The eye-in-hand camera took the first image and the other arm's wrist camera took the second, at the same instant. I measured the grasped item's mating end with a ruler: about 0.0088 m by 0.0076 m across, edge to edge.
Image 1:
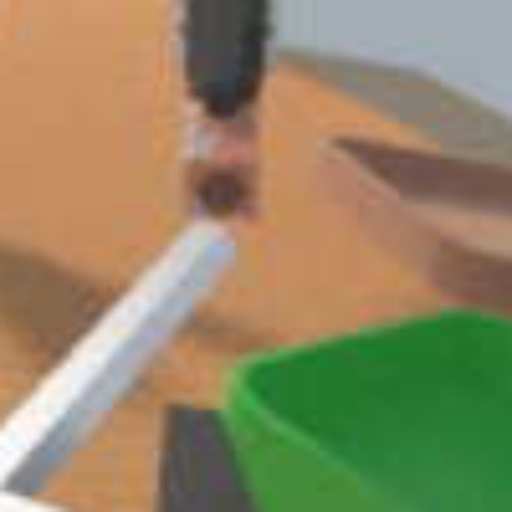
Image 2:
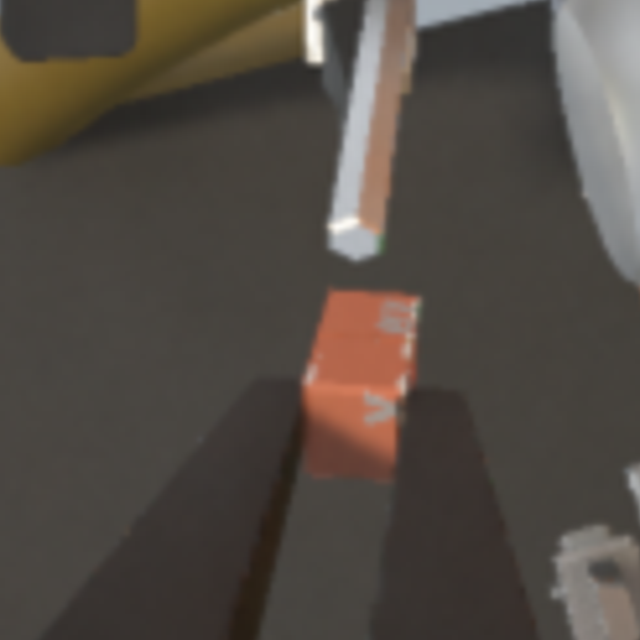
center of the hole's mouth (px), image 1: x=221, y=191
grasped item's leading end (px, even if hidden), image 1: x=211, y=245
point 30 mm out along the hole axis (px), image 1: x=218, y=289
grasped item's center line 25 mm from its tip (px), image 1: x=136, y=331
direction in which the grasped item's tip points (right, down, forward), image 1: [0.43, -0.42, 0.80]
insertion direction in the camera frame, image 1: [0.06, -0.48, 0.87]
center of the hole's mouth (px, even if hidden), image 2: x=373, y=336
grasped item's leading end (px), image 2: x=355, y=241
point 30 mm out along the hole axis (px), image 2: x=393, y=242
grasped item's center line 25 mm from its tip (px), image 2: x=371, y=130
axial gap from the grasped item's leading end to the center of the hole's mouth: 26.5 mm
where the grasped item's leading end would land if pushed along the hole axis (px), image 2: x=332, y=325
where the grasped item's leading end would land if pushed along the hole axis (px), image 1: x=215, y=163

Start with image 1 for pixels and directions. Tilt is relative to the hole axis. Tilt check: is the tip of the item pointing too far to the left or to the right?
right

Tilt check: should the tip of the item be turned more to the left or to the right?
left

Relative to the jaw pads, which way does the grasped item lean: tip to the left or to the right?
right

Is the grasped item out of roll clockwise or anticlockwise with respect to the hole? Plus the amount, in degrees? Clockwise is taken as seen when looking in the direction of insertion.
1° anticlockwise

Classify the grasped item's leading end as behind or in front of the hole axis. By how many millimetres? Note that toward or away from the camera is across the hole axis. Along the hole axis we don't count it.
5.2 mm in front

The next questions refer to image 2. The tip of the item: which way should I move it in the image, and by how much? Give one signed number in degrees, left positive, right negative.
5°

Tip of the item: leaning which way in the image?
Right
